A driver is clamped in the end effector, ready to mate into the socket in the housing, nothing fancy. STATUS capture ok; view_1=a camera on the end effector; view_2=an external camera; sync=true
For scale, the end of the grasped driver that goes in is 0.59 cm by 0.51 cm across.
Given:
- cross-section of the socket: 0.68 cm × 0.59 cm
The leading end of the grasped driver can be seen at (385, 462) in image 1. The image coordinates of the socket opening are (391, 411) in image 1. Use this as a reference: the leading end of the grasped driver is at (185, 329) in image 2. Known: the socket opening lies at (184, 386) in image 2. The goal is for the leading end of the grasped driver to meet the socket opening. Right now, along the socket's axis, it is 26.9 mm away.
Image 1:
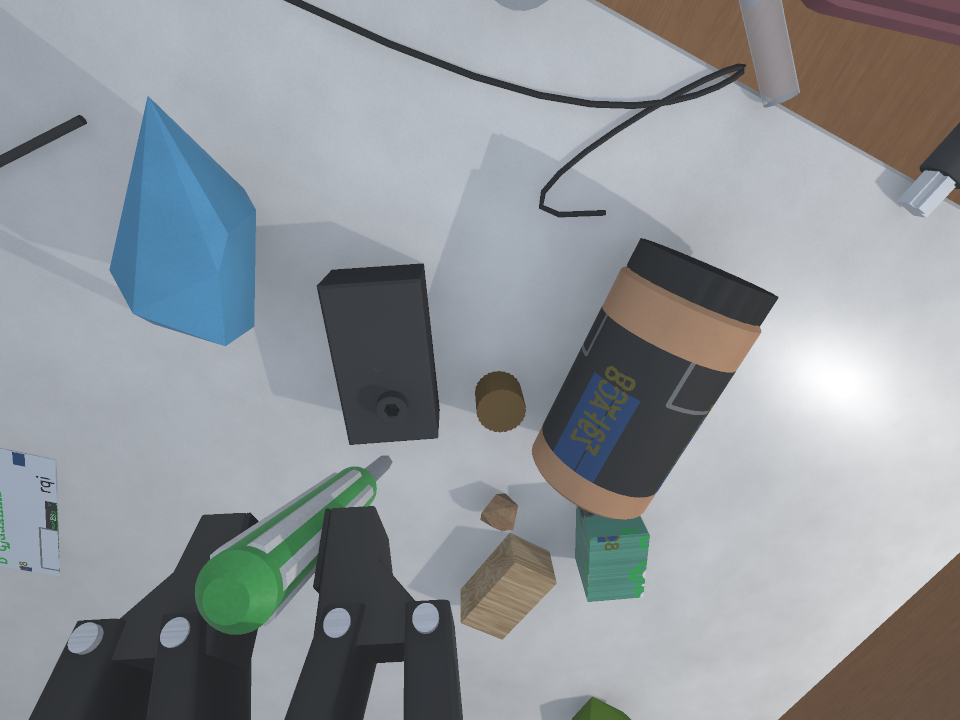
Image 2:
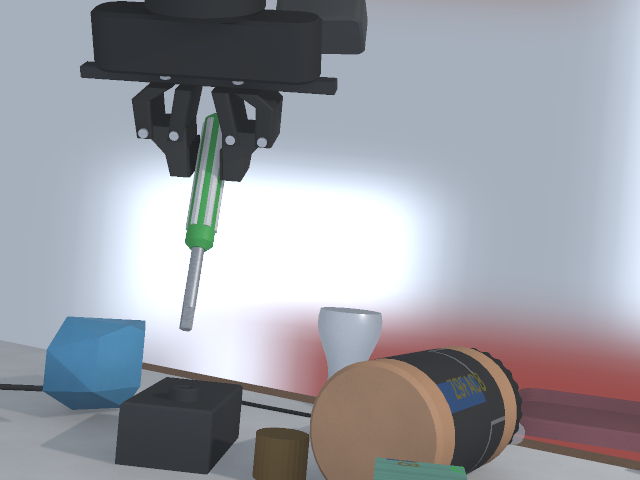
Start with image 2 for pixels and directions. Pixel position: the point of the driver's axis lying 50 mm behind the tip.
(201, 230)
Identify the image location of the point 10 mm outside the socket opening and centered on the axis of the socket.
(186, 364)
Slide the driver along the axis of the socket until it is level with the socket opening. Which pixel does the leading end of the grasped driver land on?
(180, 389)
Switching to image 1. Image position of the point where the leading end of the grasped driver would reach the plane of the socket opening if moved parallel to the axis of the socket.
(393, 424)
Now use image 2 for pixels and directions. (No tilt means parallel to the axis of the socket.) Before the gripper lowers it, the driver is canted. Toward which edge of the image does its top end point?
Right
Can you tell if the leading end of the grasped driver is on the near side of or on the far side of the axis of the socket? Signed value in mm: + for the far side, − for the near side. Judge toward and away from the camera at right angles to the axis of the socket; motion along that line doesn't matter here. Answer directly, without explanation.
-6.9
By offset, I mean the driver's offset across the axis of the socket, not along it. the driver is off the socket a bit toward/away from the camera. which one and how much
toward, 6.9 mm
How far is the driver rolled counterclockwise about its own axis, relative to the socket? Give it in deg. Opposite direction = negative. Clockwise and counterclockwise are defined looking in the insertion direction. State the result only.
-2
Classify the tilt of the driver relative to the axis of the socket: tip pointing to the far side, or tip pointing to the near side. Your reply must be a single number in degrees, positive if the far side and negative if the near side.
-26
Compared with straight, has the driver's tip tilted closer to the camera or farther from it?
Closer to the camera.
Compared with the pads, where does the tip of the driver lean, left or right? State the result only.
right
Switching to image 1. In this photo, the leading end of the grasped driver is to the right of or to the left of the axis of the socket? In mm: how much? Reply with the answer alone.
right, 2.1 mm
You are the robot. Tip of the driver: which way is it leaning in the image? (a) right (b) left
a
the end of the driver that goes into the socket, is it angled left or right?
right
